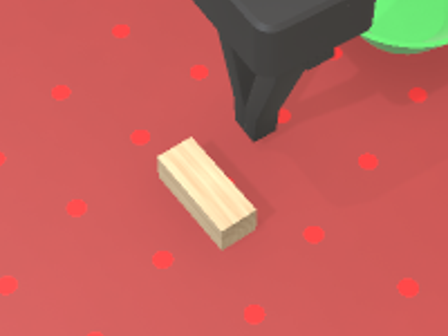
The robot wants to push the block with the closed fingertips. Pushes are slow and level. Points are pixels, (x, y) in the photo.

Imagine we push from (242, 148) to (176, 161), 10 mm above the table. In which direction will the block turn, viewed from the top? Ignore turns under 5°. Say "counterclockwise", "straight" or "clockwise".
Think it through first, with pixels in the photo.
In the photo, it goes mostly left.
The center of mass is at (206, 192).
The push's line passes above the center of mass.
Pushing left, above the center of mass, turns it counterclockwise.
Answer: counterclockwise
